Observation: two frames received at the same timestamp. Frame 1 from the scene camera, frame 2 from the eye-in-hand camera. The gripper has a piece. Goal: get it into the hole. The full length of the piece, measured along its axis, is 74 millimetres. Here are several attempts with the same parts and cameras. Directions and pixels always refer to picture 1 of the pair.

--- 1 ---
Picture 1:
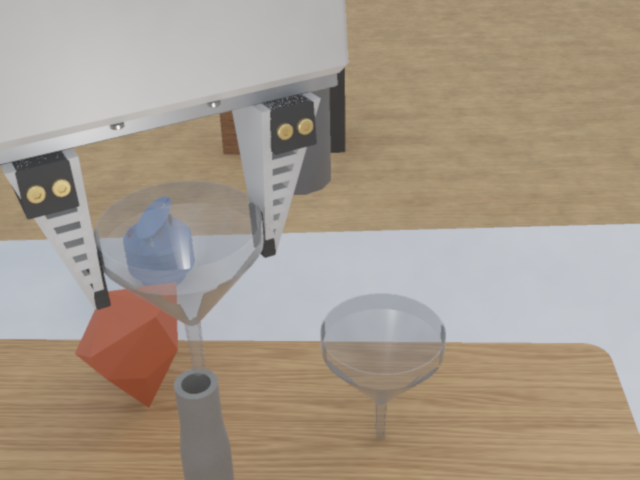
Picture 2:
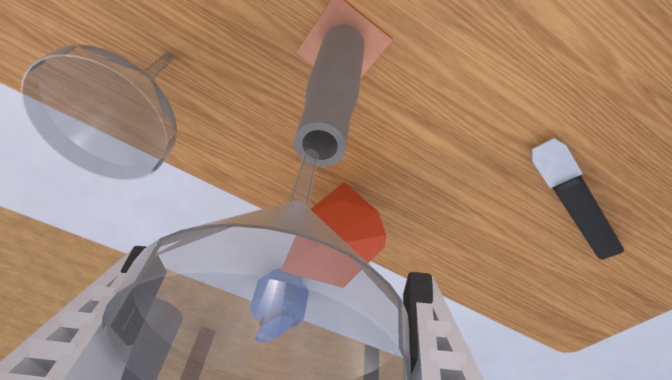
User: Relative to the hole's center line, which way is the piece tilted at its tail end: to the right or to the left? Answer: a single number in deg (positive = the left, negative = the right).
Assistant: 0.0
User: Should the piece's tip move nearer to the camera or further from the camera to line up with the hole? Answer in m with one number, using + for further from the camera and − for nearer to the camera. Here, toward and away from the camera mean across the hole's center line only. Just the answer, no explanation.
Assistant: -0.0014
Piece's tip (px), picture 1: (199, 371)

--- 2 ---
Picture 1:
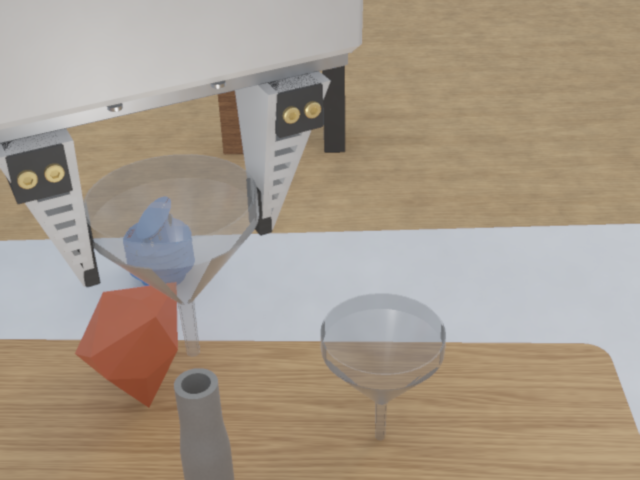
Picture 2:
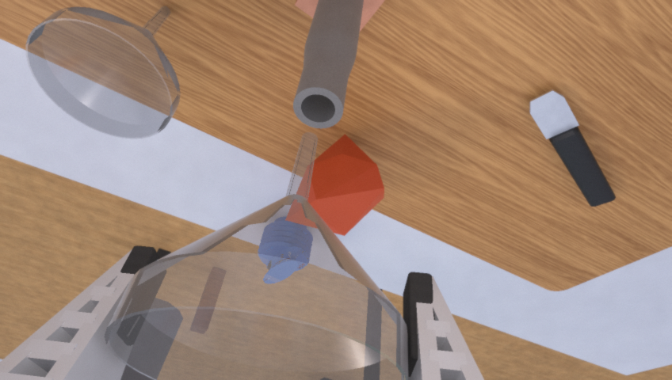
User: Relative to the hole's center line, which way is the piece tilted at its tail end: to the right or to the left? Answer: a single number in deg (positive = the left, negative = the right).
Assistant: 0.2
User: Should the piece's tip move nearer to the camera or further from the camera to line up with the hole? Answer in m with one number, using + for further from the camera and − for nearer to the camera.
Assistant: 0.0025
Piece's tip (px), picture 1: (193, 352)

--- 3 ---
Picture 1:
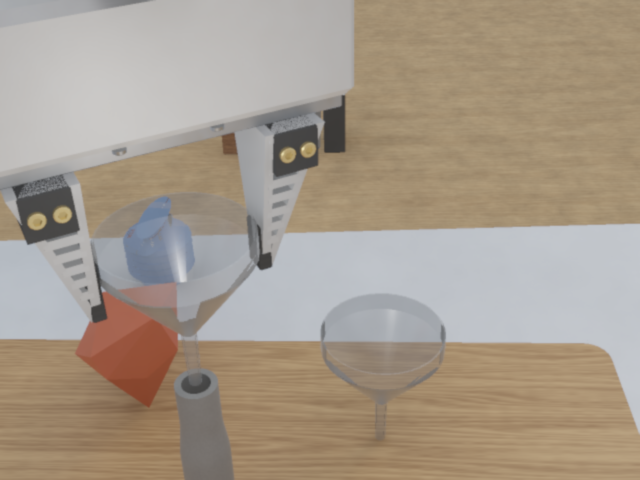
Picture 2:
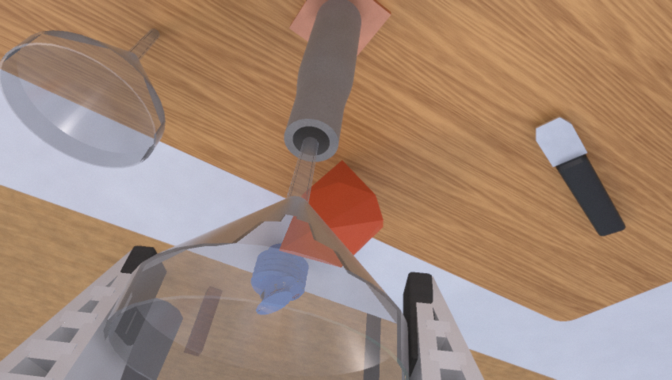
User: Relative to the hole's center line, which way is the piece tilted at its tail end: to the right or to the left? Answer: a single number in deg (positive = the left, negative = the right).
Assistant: 0.0
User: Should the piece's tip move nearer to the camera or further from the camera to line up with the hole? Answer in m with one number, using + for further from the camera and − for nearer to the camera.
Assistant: 0.0000
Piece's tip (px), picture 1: (195, 381)
